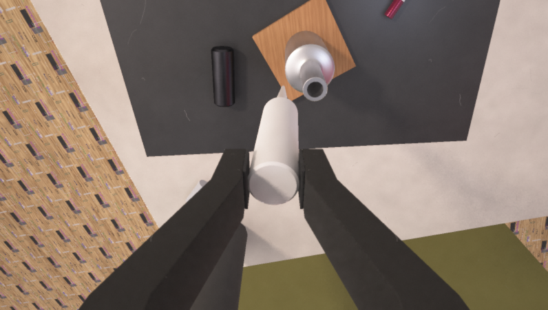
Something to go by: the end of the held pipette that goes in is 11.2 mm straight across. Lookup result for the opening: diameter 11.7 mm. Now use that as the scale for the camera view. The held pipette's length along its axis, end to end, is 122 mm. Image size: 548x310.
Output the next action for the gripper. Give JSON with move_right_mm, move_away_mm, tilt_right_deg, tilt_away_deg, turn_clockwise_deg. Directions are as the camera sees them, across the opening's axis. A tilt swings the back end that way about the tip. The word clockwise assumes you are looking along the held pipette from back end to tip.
{"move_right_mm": 22.1, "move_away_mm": 6.5, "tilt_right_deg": 2, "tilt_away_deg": 0, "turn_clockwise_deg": 0}
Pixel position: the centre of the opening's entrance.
(315, 89)
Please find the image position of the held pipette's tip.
(283, 87)
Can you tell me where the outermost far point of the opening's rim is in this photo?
(316, 97)
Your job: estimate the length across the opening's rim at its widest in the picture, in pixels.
17
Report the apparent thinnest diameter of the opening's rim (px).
16
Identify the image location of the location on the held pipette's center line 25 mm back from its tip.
(281, 99)
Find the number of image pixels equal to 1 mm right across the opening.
1.4
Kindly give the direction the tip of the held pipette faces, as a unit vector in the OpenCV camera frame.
[0.06, -0.48, 0.87]
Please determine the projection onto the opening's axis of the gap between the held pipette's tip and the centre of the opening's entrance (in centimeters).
0.38
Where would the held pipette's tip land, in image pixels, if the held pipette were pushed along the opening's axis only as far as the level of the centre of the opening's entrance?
(283, 85)
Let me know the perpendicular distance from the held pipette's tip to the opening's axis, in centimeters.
2.30
